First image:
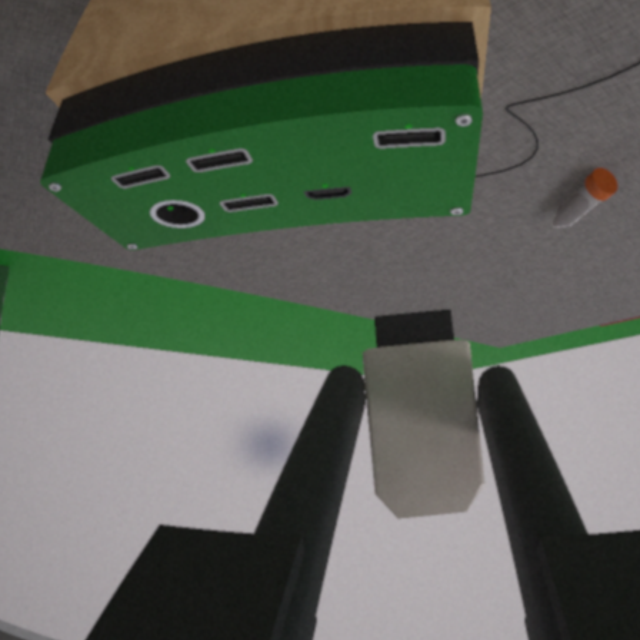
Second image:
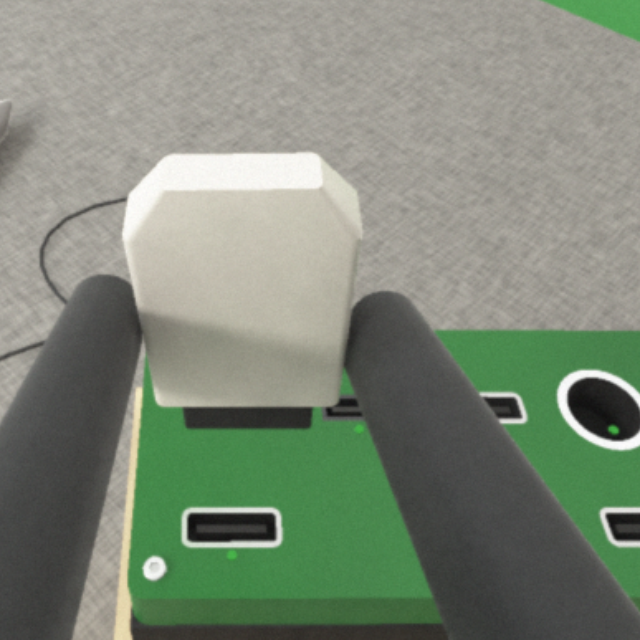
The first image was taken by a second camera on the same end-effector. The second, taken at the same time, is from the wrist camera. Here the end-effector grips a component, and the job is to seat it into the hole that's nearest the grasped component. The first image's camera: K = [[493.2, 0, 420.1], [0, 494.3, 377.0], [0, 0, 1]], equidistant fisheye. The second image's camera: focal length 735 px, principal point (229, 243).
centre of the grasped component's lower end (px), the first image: (412, 315)
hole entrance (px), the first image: (409, 138)
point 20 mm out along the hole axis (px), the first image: (411, 194)
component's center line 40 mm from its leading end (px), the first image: (429, 483)
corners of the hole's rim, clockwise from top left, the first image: (376, 134), (441, 130), (441, 142), (378, 146)
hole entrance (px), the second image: (231, 527)
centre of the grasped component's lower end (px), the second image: (248, 412)
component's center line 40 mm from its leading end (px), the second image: (242, 221)
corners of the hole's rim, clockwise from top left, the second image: (187, 512), (275, 512), (277, 542), (186, 542)
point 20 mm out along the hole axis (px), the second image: (234, 485)
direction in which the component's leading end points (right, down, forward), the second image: [0.03, 0.68, 0.73]
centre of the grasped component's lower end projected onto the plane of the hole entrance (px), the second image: (236, 557)
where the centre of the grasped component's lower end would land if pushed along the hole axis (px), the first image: (405, 125)

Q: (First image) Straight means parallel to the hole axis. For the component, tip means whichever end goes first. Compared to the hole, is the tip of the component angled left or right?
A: Left.

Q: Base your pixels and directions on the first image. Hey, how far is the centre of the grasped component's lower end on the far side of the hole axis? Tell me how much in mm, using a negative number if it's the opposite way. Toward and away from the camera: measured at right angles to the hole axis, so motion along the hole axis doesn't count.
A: -6.2

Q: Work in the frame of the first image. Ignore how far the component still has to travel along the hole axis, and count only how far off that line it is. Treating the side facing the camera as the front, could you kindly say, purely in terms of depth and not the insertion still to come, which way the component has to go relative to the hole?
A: Toward the back

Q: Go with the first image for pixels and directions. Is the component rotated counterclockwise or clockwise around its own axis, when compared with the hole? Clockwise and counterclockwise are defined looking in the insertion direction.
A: clockwise

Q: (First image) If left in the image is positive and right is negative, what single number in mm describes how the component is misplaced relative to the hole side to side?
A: +1.1 mm

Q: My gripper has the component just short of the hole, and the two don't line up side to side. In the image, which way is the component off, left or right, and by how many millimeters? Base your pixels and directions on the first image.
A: Left, 1.1 mm

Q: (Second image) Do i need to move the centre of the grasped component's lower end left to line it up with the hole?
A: yes

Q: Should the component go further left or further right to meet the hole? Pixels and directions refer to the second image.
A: left
